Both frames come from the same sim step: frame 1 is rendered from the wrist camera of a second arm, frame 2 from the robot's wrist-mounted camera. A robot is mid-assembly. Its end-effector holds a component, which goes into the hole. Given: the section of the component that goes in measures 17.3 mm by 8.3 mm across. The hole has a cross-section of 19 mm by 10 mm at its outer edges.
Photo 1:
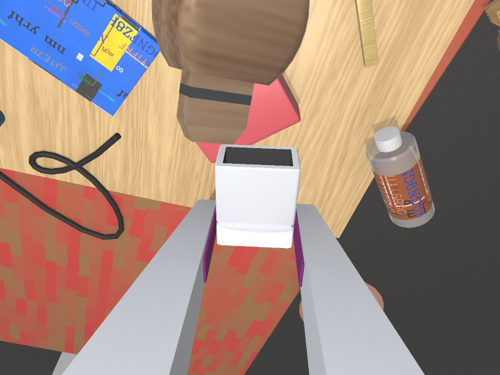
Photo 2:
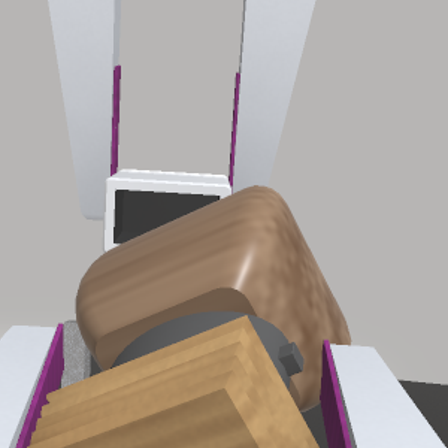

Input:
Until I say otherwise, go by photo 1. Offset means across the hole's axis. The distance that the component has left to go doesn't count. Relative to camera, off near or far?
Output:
Far
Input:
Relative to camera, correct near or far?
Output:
Near
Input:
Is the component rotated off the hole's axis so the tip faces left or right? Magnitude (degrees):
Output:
Left, 9°
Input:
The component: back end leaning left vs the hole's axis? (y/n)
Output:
No
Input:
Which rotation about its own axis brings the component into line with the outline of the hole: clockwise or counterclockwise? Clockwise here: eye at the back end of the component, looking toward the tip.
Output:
Clockwise
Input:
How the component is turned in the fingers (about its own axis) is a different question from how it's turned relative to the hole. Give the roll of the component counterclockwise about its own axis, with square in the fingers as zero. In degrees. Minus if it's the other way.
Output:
+31
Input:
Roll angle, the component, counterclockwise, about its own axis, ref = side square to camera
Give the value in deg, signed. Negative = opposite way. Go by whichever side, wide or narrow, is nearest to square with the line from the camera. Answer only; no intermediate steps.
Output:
+25
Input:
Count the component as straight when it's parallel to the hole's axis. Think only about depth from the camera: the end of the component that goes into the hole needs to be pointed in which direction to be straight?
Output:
Away from the camera
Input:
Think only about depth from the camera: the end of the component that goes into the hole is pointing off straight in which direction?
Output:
Toward the camera
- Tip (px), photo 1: (209, 140)
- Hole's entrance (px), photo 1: (258, 156)
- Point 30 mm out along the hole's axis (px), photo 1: (263, 43)
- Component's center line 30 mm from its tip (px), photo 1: (226, 25)
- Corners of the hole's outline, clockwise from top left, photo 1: (226, 146), (291, 149), (293, 166), (222, 163)
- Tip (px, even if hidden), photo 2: (242, 232)
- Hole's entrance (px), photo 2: (166, 219)
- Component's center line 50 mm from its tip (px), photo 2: (195, 378)
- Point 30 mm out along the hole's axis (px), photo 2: (157, 242)
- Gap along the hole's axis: 4 mm
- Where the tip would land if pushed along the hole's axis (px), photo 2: (241, 229)
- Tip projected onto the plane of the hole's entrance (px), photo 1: (209, 152)
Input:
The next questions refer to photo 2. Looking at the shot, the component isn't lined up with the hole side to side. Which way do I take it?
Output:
Left
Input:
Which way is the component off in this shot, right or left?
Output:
It's off to the right.
